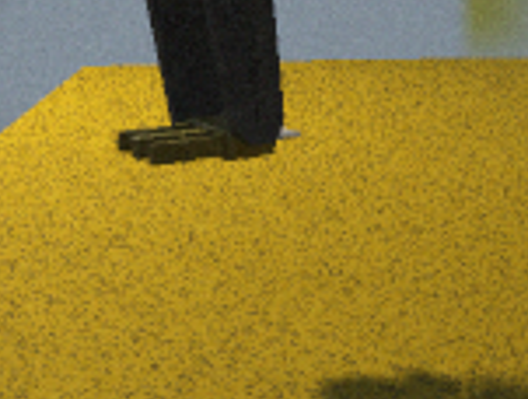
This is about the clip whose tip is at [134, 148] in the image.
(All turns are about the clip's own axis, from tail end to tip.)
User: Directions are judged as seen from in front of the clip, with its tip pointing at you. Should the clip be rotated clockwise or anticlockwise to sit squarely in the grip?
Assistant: anticlockwise
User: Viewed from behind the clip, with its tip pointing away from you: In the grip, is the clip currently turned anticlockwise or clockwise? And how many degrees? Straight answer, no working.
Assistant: anticlockwise, 19 deg
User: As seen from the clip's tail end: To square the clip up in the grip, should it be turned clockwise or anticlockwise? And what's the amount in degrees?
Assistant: clockwise, 19 deg
